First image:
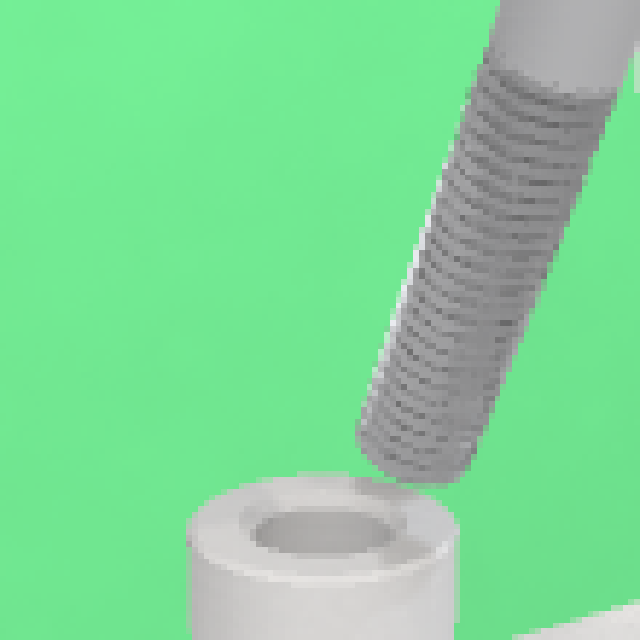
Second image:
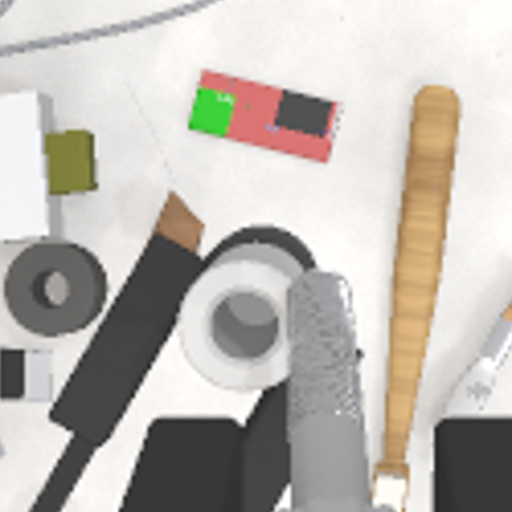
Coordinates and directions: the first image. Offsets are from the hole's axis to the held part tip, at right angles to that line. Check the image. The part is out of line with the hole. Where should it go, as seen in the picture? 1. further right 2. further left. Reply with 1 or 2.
2
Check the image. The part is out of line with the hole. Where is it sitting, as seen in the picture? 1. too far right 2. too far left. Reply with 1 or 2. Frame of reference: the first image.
1
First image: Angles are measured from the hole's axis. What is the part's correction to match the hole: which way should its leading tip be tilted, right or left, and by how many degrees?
Right, 14 degrees
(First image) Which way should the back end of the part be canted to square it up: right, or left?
It should be canted left.
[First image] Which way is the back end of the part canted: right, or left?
It's canted right.
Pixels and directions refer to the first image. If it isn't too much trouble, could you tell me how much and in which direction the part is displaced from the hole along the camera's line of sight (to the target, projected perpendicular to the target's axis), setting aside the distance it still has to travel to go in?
8.5 mm away from the camera
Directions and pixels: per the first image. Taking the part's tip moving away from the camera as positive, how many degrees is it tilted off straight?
21°
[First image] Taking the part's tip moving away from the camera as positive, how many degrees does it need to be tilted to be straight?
-21°
